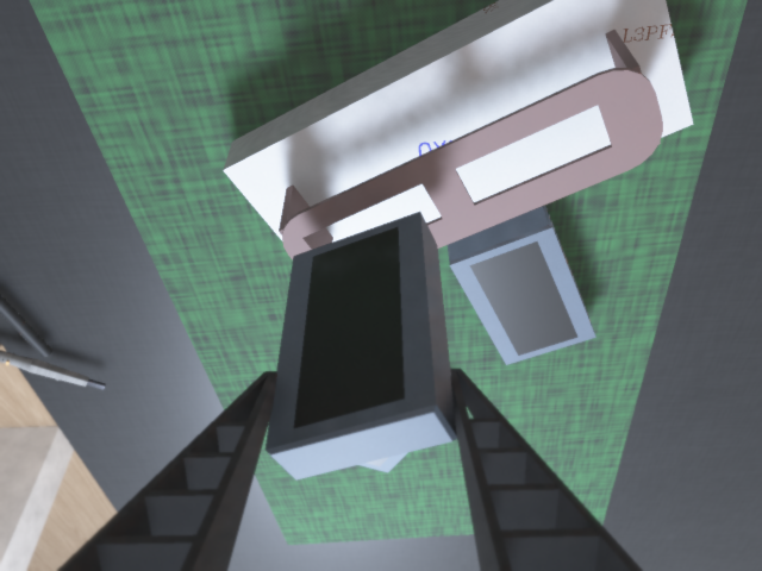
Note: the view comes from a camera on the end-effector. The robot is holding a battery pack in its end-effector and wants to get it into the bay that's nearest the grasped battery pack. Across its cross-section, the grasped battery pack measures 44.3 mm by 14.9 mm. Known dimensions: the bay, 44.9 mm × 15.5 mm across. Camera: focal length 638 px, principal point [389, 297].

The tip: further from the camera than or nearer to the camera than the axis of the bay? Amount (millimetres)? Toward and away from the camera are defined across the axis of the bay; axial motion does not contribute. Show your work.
Tip at [365, 248], bay at [371, 228]
Gap along the axis ≈ 9.2 mm
Pushed straight in, it lands at [365, 230]
Its miss has a component of 2.3 px further from the camera
Scale that way ≈ 2.38 px/mm
Offset = 2.3 / 2.38 = 1.0 mm
Answer: 1.0 mm further

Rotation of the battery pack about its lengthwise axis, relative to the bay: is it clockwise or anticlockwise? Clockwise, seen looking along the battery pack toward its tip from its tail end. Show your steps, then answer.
Across its tip, its midline runs from [307, 268] to [425, 227]
Matched to the bay, that would run from [310, 271] to [423, 223]
So it's rolled about 5° clockwise
Answer: Clockwise

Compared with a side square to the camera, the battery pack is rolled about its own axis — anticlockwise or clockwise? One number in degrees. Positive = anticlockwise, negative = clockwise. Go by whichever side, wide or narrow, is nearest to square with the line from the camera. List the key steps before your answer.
Across its tip, its midline runs from [307, 268] to [425, 227]
Square to the camera, that would run from [299, 246] to [429, 250]
So it's rolled about 26° anticlockwise
Answer: 26

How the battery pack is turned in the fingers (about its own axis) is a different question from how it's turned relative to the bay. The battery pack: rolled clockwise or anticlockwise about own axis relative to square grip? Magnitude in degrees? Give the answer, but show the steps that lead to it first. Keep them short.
Across its tip, its midline runs from [307, 268] to [425, 227]
Square in the fingers, that would run from [300, 249] to [430, 247]
So it's rolled about 23° anticlockwise
Answer: 23 deg anticlockwise
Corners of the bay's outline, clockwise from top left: [302, 237], [422, 184], [442, 218], [326, 268]
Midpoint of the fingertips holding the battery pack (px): [362, 378]
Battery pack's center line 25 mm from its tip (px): [363, 302]
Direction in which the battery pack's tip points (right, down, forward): [-0.01, -0.69, 0.72]
